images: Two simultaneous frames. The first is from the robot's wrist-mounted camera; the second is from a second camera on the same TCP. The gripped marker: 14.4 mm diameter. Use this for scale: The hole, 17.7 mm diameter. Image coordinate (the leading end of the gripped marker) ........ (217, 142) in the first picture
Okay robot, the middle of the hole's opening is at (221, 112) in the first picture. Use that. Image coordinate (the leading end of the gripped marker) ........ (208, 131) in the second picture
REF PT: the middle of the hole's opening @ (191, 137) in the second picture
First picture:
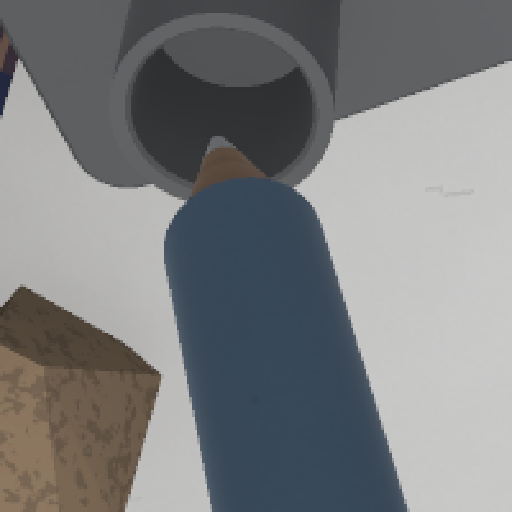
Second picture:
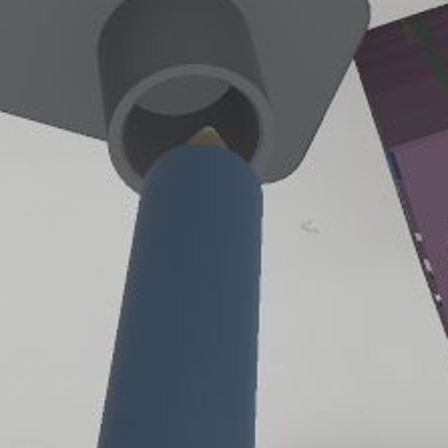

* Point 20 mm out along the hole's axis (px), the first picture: (205, 226)
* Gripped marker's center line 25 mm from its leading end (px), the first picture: (252, 282)
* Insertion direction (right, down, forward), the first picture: [0.01, -0.54, 0.84]
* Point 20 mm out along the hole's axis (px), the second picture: (208, 225)
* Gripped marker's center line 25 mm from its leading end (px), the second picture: (199, 221)
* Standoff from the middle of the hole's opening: 0.0012 m
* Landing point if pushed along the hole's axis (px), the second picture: (207, 126)
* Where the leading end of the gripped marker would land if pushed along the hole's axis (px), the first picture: (218, 135)

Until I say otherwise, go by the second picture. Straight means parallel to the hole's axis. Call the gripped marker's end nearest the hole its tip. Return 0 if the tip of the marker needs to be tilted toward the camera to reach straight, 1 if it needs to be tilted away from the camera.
0

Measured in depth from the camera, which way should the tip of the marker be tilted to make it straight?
Toward the camera

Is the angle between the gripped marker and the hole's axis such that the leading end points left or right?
Right

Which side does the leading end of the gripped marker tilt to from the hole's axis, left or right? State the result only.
Right

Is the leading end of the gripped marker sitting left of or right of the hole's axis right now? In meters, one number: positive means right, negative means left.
0.0023

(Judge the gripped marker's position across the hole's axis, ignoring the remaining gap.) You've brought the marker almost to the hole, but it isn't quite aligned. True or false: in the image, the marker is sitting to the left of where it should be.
False

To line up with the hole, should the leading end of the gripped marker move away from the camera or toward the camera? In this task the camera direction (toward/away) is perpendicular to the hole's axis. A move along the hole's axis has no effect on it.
Away

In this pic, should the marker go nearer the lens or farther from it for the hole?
Farther
